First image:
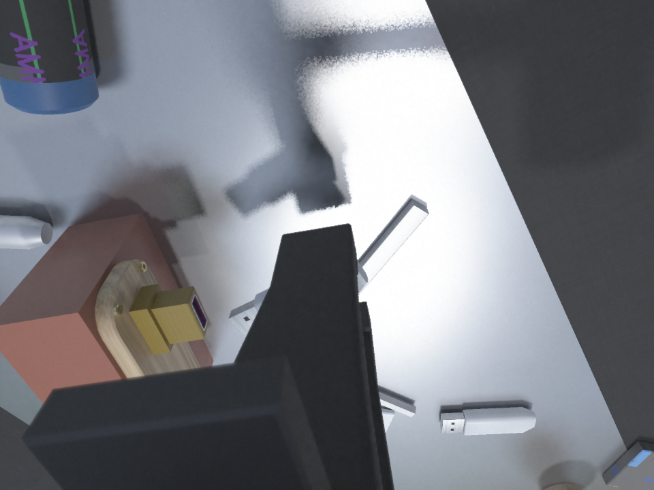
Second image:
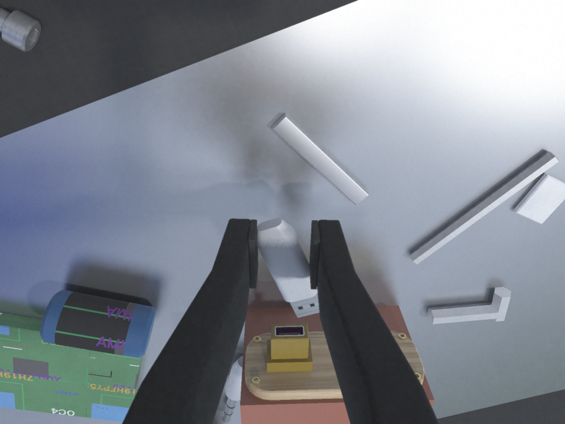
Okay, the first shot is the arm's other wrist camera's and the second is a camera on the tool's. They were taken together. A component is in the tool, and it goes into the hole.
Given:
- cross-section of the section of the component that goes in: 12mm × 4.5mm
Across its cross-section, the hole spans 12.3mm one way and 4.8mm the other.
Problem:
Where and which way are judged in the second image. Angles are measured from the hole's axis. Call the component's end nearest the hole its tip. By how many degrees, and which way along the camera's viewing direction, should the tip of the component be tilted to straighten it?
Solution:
5° toward the camera

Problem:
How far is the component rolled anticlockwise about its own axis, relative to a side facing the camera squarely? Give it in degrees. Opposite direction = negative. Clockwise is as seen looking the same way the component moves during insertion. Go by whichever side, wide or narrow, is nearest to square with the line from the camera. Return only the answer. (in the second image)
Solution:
-16

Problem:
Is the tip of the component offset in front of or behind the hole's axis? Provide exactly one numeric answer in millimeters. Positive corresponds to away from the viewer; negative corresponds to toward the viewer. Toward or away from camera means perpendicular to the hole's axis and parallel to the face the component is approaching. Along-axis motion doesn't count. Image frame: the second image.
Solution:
1

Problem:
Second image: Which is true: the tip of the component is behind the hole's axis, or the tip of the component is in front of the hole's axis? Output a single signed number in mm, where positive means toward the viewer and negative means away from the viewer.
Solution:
-1

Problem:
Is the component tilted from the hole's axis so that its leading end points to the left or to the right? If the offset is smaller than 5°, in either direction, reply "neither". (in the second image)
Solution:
right

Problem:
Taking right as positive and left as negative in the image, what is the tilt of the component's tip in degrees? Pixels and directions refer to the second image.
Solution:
20°

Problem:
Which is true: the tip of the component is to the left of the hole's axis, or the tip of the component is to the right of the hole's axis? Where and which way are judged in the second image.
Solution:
right

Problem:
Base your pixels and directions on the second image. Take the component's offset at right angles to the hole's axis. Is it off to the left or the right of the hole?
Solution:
right

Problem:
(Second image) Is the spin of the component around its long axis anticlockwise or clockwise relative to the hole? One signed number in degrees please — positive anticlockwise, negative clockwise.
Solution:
-2
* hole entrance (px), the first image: [199, 312]
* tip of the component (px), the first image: [239, 325]
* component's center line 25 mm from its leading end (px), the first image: [297, 299]
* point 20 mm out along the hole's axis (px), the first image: [254, 303]
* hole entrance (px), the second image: [289, 331]
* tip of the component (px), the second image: [310, 311]
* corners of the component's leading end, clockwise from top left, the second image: [297, 310], [322, 303], [323, 311], [297, 318]
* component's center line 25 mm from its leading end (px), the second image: [291, 271]
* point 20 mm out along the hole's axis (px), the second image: [290, 298]
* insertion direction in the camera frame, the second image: [-0.01, 0.86, 0.52]
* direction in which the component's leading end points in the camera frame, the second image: [0.33, 0.78, 0.53]
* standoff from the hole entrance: 12 mm
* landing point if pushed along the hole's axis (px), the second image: [309, 330]
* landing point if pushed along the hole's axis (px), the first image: [207, 330]

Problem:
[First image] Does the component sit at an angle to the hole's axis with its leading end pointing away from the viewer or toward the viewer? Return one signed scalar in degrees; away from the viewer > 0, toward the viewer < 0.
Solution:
15

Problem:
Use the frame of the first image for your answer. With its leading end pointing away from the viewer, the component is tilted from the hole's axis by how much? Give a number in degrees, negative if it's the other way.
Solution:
15

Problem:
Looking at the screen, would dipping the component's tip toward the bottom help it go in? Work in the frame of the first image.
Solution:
No

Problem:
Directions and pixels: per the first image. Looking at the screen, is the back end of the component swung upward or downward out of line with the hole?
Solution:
upward
